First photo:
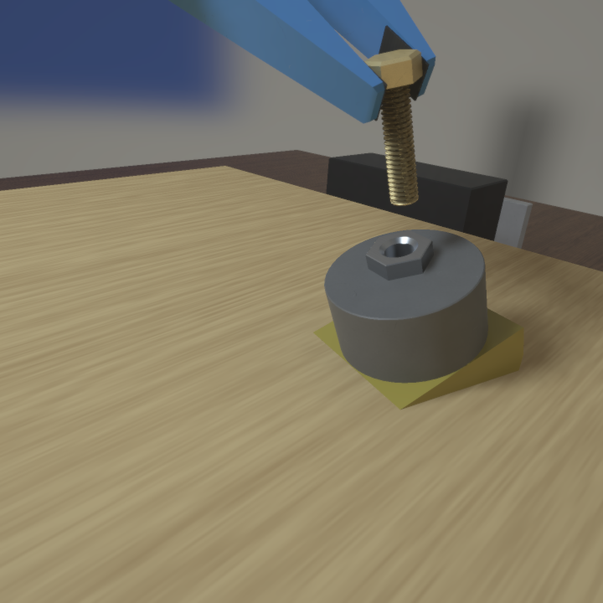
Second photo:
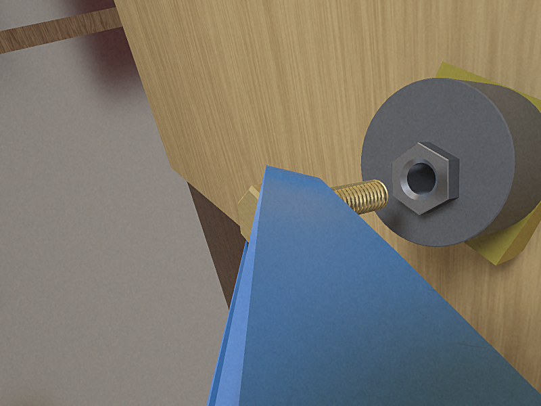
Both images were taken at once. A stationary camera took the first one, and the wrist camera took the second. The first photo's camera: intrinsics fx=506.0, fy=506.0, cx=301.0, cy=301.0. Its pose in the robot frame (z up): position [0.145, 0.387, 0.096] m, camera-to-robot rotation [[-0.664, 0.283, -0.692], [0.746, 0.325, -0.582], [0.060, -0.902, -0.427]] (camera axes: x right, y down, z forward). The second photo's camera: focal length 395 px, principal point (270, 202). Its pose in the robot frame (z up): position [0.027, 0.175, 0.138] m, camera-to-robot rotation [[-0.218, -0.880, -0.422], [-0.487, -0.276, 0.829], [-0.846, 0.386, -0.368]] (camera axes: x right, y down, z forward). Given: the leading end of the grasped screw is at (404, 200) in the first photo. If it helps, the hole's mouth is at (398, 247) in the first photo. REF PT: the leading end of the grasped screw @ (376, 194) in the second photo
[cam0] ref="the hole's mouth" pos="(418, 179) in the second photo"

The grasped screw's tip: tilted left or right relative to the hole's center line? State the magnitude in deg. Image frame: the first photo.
left, 3°
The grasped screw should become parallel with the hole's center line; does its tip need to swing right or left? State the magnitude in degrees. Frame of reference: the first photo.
right, 3°
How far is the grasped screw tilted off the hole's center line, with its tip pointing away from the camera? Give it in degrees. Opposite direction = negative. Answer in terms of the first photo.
-2
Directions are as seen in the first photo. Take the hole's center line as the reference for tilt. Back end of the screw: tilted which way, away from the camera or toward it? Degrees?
Away from the camera, 2°
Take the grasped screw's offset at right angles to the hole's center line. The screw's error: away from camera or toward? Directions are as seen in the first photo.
Away from the camera.
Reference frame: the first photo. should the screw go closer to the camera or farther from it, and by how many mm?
closer to the camera, 2 mm
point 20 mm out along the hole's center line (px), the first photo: (391, 206)
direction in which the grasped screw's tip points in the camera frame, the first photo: [0.20, 0.82, 0.54]
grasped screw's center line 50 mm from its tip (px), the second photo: (269, 217)
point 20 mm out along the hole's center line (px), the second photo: (386, 183)
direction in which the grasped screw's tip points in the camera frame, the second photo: [0.82, -0.15, 0.55]
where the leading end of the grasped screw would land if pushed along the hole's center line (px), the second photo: (409, 189)
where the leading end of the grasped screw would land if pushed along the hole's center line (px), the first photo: (410, 242)
